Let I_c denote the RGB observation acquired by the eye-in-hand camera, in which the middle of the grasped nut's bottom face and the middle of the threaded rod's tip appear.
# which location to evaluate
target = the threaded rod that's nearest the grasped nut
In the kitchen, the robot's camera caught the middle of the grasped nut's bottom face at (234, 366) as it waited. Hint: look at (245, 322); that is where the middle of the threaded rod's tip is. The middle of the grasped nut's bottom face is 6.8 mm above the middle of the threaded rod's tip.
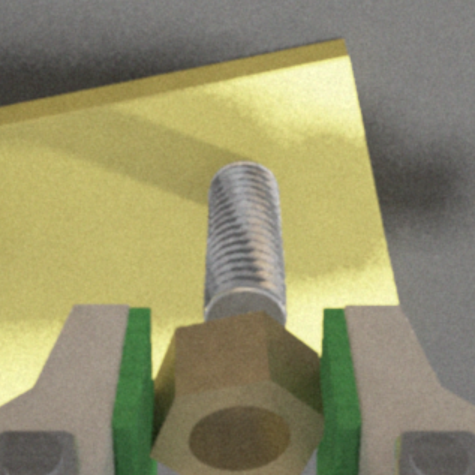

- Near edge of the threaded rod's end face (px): (245, 289)
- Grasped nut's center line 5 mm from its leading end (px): (237, 408)
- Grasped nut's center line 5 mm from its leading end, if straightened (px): (234, 404)
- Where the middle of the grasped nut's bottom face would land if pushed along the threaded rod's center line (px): (234, 320)
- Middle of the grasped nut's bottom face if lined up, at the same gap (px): (246, 368)

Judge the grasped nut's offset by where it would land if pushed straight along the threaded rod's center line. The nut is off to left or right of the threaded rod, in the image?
Left

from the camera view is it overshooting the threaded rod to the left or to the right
to the left

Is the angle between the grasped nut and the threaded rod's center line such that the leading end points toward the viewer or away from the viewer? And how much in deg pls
Toward, 7°

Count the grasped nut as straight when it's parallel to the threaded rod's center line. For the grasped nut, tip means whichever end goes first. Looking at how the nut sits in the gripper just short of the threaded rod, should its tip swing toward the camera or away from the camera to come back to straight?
Its tip should swing 7° away from the camera.

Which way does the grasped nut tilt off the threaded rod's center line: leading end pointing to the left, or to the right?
Left

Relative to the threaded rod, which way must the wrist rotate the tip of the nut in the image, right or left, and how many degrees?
Right, 3 degrees

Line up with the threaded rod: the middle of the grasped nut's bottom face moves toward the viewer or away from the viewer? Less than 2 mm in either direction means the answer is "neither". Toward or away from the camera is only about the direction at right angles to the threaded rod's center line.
neither
